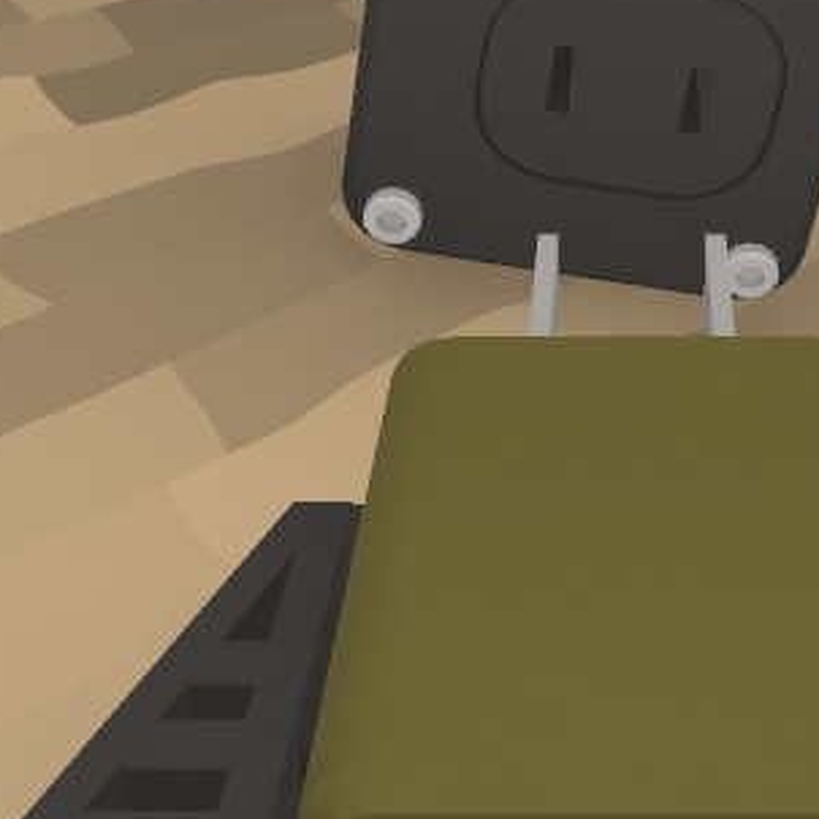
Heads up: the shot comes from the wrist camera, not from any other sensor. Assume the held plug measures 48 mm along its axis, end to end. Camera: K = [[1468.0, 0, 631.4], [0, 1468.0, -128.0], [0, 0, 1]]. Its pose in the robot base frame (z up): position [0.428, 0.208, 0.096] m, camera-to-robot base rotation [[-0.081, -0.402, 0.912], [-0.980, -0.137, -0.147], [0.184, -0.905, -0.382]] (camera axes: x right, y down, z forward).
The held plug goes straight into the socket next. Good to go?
Not yet. Roll the held plug 11 degrees clockwise, as seen from its tail end. Then push it straight in.

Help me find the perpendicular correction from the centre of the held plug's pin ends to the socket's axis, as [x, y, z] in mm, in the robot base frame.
[0.0, 0.2, -0.1]

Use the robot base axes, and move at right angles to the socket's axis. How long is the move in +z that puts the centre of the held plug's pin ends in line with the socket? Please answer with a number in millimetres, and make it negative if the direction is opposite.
-0.1

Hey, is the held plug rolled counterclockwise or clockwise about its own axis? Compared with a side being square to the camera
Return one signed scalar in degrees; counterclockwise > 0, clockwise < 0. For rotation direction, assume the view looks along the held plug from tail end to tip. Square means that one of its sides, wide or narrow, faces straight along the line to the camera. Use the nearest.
0

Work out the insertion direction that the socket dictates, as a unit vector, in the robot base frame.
[1.00, -0.08, 0.00]

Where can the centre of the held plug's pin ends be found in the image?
[631, 265]

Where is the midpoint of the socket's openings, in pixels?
[629, 90]

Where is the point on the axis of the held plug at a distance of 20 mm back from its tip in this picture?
[631, 462]

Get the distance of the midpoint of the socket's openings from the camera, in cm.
13.8 cm

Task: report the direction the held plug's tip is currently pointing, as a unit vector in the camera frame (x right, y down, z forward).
[0.00, -0.39, 0.92]

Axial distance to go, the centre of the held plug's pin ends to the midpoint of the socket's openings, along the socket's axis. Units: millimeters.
25.7 mm

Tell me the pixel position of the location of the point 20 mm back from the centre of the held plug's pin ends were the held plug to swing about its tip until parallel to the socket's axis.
[631, 462]

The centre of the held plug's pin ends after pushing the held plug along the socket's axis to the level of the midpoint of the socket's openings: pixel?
[631, 89]
